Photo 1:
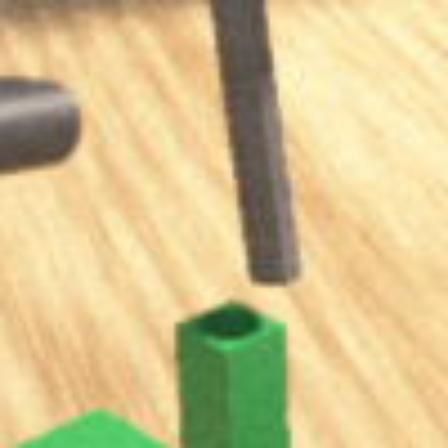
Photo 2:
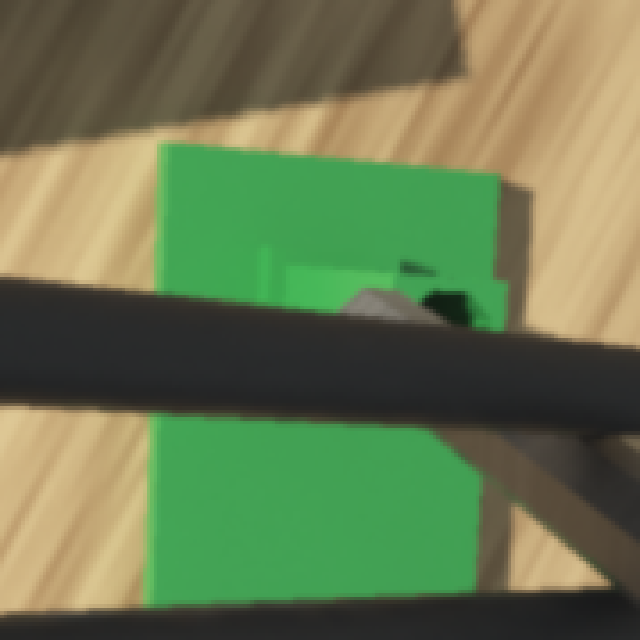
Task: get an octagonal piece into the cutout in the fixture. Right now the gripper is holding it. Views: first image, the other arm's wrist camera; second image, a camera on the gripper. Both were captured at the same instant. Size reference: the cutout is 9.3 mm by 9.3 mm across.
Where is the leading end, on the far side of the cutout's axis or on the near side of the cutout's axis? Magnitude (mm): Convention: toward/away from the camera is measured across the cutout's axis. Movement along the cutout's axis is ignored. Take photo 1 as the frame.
far side, 5.6 mm
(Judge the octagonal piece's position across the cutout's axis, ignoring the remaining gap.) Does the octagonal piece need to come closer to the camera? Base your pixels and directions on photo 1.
Yes.
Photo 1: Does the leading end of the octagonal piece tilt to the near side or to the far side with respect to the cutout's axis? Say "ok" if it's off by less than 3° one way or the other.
near side
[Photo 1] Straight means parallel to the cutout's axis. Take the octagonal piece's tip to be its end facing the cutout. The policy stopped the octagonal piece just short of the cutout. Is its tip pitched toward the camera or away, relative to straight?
Its tip is pitched toward the camera.
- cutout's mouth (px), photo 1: [230, 324]
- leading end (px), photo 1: [276, 278]
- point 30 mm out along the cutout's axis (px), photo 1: [222, 140]
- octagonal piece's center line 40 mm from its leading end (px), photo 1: [240, 22]
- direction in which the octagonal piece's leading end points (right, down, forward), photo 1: [0.16, 0.97, 0.20]
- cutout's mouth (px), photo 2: [448, 338]
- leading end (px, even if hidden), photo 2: [375, 329]
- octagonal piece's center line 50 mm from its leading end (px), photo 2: [555, 464]
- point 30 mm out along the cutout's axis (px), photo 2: [558, 356]
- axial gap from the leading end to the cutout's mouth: 4.7 mm
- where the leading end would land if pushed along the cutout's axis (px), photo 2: [361, 327]
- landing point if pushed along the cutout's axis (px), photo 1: [277, 306]
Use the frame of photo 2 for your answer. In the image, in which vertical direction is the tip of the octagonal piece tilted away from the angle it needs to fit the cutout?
Up
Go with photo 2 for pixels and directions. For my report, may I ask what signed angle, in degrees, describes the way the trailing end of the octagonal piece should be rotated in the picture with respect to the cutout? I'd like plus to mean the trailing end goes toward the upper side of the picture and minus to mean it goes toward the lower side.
+9°
